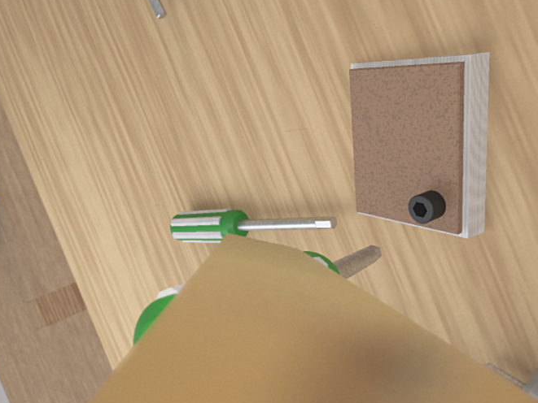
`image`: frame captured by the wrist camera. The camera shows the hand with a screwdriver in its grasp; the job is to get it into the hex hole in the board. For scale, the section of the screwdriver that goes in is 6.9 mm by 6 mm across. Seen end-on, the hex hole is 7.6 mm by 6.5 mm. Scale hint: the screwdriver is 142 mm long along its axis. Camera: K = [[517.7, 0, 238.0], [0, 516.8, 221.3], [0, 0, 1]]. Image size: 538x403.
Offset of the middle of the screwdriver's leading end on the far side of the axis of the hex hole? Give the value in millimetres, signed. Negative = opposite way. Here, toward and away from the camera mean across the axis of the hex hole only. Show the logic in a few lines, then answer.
Tip at (373, 253), hex hole at (419, 209)
Gap along the axis ≈ 31.2 mm
Pushed straight in, it lands at (422, 231)
Its miss has a component of 7.3 px farther from the camera
Scale that way ≈ 1.84 px/mm
Offset = 7.3 / 1.84 = 4.0 mm
So: 4.0
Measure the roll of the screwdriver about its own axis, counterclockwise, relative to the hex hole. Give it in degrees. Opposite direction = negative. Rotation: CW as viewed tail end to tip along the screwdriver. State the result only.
-10
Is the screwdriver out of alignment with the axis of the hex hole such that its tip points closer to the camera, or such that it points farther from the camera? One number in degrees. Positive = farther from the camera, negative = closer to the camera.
31
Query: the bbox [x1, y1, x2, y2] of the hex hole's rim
[412, 202, 426, 217]
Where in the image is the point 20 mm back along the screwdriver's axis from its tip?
(361, 259)
